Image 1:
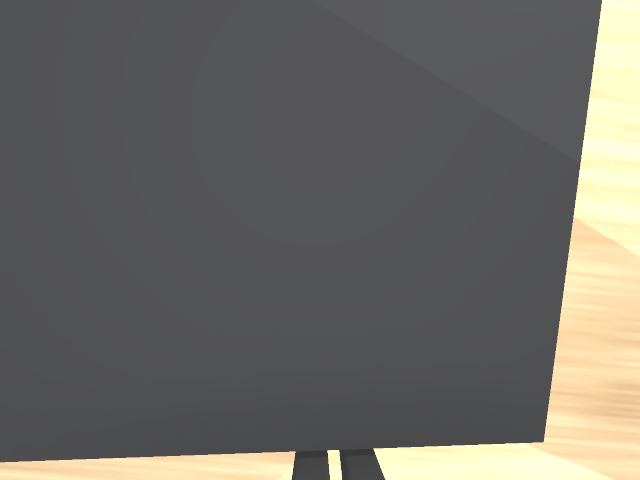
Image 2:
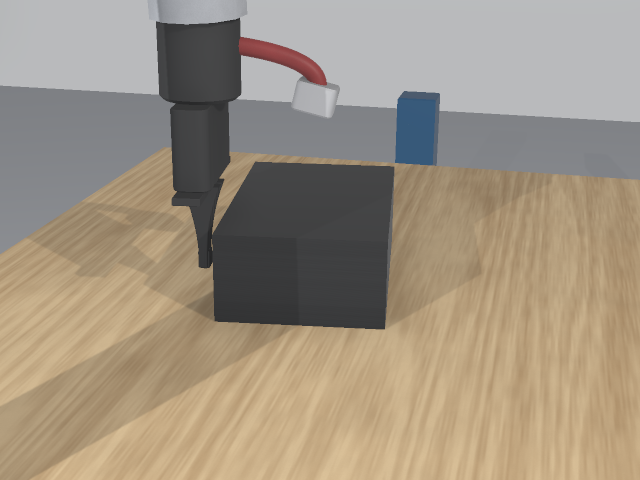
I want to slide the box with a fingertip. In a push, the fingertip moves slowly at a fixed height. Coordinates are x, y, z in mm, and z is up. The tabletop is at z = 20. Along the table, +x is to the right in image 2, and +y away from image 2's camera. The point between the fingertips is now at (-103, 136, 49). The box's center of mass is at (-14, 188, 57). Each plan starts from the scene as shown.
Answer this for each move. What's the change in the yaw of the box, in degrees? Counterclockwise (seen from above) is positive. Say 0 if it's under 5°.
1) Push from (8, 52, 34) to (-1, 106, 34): 0
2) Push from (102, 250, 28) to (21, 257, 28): 17
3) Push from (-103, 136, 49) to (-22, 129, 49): 24
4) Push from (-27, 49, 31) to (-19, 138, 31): 0
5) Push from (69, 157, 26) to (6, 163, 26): -8
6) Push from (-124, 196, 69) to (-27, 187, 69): 0
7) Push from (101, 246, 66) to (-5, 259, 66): 24
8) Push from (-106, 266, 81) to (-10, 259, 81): -24
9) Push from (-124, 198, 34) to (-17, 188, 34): 0
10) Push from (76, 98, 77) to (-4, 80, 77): -19
